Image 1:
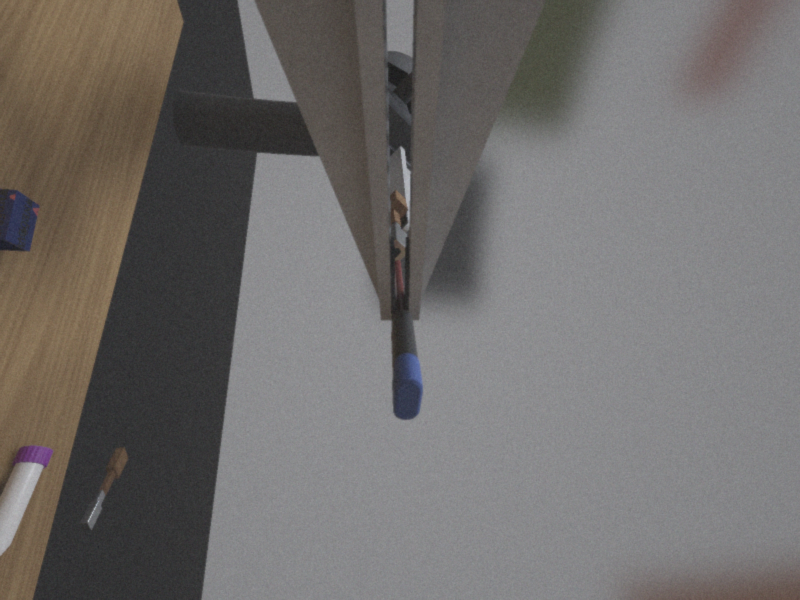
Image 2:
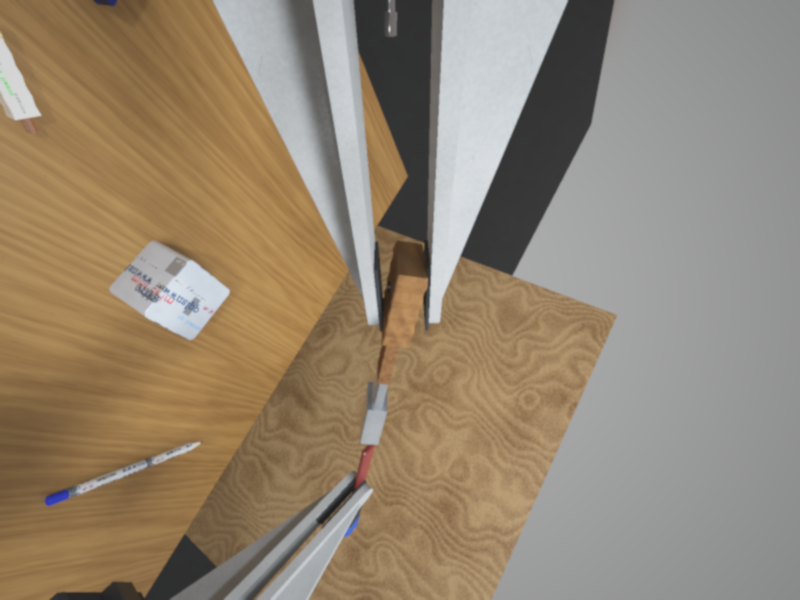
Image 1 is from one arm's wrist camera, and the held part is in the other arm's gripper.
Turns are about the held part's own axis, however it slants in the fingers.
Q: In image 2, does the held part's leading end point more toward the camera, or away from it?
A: Away
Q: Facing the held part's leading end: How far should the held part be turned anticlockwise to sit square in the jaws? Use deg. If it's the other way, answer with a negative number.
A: +1
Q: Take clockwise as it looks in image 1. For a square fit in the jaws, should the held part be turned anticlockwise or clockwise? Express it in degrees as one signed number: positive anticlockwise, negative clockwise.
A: +1
